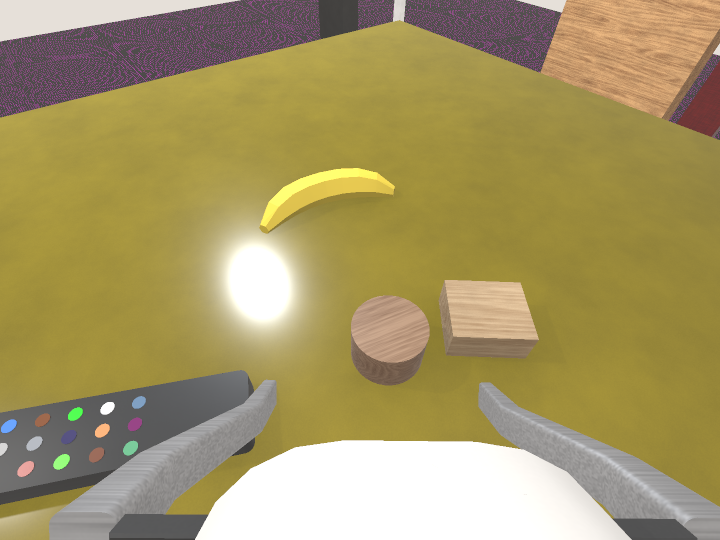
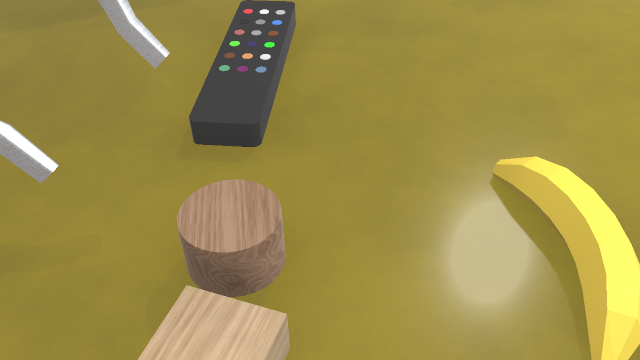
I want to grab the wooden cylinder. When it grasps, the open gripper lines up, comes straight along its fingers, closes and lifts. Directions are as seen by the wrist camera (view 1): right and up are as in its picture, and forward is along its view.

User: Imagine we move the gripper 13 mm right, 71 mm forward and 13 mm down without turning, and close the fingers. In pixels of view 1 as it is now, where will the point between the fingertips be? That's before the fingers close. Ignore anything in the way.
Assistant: [393, 377]

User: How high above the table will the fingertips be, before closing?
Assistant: 5 mm

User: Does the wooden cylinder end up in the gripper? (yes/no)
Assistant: no
